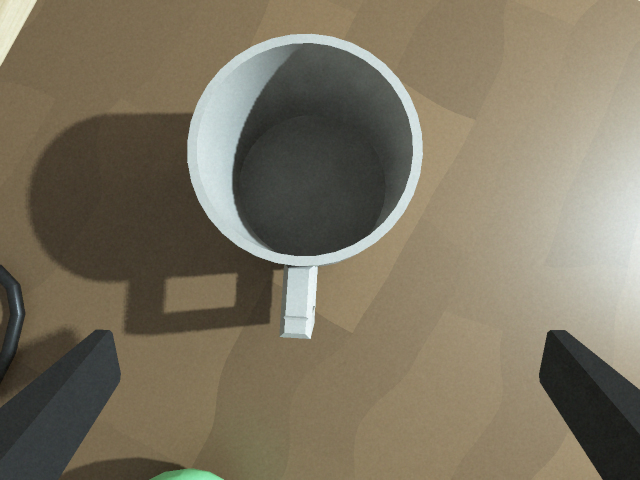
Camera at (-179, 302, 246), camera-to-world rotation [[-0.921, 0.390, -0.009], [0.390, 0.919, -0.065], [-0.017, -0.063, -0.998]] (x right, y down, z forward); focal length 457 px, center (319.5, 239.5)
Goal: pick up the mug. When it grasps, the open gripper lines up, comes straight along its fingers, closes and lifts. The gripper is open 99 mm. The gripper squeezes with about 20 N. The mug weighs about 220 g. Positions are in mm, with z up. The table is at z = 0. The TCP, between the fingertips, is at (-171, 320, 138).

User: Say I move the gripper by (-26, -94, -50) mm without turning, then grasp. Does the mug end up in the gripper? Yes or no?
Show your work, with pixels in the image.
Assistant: Open fingertips: (152, 52) and (430, 49)
Their height above the table: 88 mm
Way in: clear.
Between the pads: nothing. They close 3 mm short of it.
Answer: No
